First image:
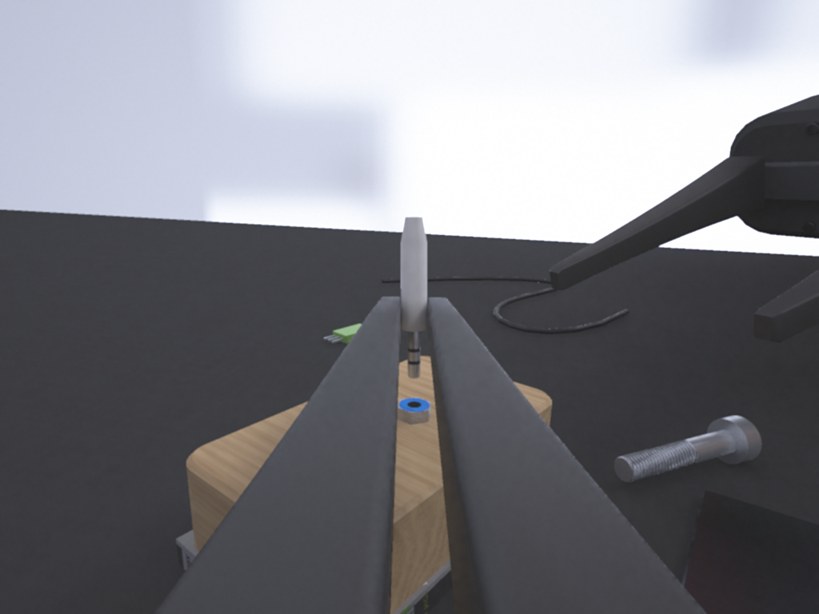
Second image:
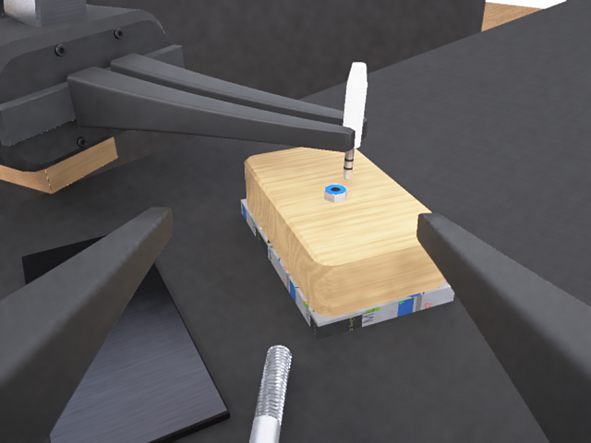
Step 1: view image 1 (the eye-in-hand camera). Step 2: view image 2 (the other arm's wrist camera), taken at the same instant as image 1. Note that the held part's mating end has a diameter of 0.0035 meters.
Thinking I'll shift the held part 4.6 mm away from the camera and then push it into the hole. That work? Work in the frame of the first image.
No. That move goes the wrong way. Swing the held part's top 3° toward the camera, pivoting on its bottom. Shift the held part 4.6 mm toward the camera. Then slide it straight in.
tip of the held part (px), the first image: (414, 377)
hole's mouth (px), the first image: (414, 404)
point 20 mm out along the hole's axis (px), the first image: (416, 334)
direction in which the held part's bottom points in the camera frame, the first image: [0.00, 0.98, 0.21]
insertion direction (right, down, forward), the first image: [-0.02, 0.96, 0.27]
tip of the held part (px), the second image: (346, 178)
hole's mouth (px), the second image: (335, 189)
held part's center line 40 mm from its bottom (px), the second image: (358, 74)
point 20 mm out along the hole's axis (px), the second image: (336, 142)
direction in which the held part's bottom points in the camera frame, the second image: [-0.05, 0.85, 0.53]
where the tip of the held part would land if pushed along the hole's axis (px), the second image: (346, 191)
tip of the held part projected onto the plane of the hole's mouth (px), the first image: (413, 397)
